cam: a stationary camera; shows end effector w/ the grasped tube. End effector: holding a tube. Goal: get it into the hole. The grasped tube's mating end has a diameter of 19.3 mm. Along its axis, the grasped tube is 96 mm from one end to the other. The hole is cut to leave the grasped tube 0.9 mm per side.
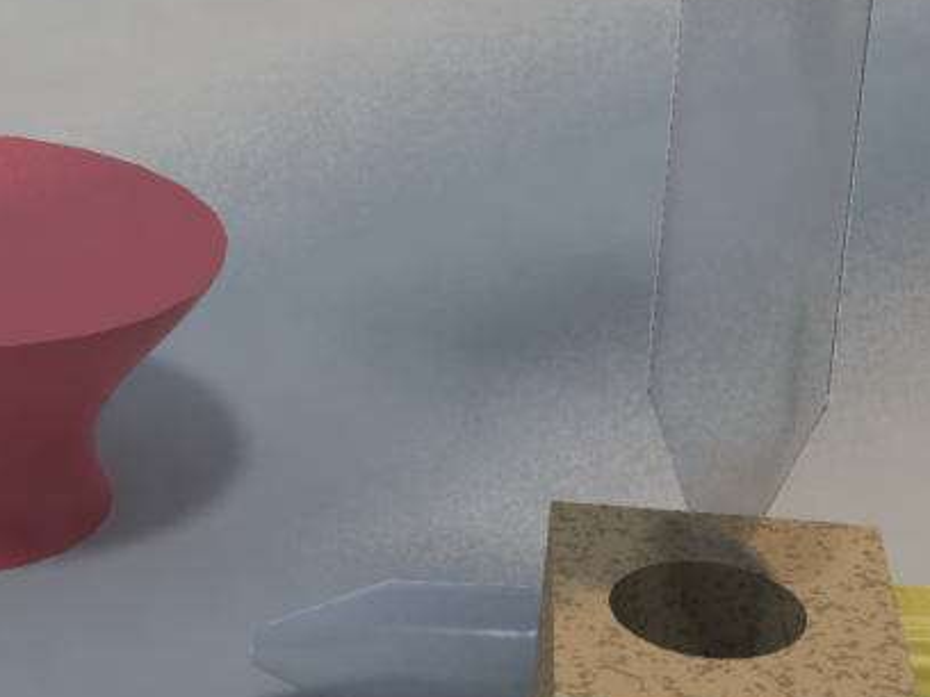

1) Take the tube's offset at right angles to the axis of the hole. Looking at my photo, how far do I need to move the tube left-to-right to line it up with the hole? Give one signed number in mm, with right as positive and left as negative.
-1 mm
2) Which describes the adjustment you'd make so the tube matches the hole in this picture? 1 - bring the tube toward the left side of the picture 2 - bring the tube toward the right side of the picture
1
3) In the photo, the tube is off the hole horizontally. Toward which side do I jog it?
The left side
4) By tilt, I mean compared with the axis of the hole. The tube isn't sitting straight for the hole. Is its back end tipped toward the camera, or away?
Away
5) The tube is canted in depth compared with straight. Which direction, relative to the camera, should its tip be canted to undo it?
Away from the camera
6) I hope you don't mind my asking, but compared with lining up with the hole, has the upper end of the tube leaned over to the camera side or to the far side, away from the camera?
Far side
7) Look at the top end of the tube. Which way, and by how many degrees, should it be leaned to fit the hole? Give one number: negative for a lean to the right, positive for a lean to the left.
-1.6°
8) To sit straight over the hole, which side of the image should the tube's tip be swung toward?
Left
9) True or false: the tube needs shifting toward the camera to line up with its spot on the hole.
True
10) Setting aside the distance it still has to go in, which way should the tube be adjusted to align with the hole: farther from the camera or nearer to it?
Nearer
